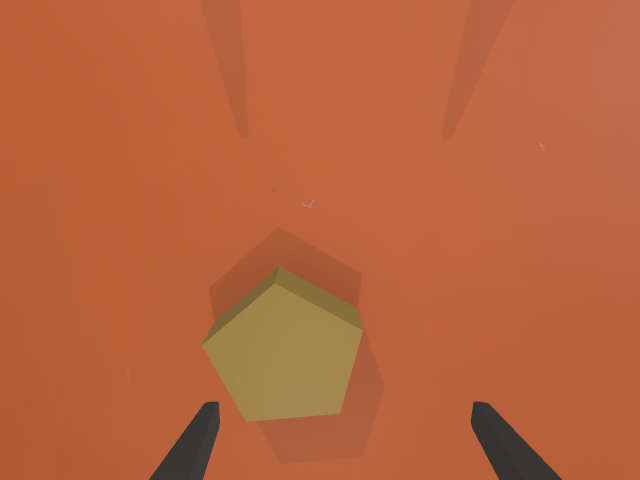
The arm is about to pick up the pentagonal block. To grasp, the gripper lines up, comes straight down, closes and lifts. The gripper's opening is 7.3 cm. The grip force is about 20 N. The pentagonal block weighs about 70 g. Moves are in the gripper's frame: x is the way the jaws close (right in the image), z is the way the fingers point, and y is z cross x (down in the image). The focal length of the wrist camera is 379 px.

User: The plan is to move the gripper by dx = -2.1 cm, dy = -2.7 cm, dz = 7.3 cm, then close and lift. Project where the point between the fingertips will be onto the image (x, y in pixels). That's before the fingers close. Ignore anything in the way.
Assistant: (287, 248)

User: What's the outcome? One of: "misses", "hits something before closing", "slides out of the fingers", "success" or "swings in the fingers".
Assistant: misses
